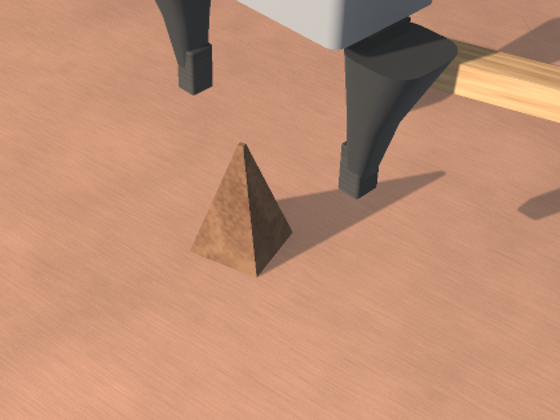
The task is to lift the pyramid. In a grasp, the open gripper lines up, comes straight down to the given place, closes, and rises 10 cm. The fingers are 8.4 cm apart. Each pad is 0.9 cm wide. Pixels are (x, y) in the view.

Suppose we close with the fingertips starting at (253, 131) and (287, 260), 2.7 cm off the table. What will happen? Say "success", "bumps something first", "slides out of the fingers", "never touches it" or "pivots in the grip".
slides out of the fingers
